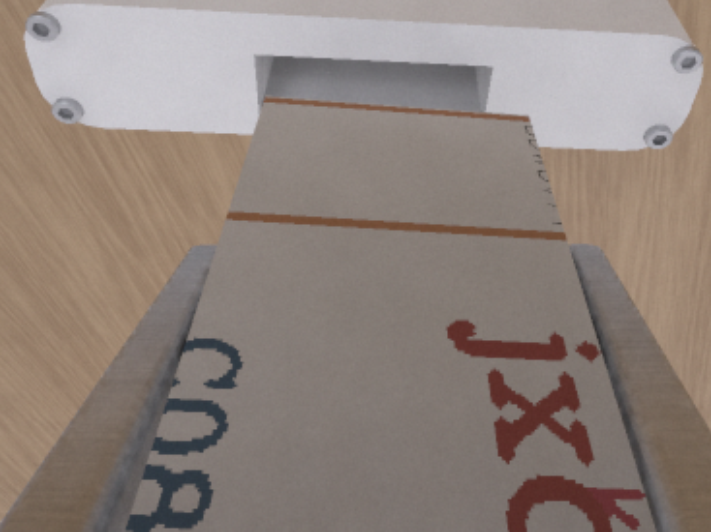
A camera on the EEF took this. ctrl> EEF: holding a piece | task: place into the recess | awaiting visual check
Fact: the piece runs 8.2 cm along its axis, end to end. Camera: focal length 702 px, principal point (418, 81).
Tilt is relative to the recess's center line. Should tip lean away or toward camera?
toward
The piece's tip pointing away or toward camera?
away
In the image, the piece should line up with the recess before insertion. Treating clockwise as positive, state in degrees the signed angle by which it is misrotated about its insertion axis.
+2°
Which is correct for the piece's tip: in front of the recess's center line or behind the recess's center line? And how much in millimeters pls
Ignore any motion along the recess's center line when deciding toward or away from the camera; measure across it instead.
in front, 3.1 mm
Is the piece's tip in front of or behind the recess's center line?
in front
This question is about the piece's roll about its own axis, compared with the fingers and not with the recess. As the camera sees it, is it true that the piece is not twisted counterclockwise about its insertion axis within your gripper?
Yes
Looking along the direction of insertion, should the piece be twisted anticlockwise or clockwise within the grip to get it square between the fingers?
anticlockwise
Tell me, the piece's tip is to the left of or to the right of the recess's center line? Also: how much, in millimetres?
right, 4.9 mm
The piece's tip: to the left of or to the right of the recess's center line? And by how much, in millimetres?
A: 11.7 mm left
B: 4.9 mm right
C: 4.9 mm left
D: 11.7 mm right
B
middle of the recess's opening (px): (373, 91)
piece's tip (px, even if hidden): (395, 138)
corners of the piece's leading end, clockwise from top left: (269, 97), (524, 116), (511, 177), (269, 160)
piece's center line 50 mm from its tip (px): (394, 342)
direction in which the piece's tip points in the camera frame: [-0.03, -0.49, 0.87]
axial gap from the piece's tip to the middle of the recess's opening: 19.2 mm
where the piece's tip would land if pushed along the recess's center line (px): (396, 80)
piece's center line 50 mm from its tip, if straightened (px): (392, 372)
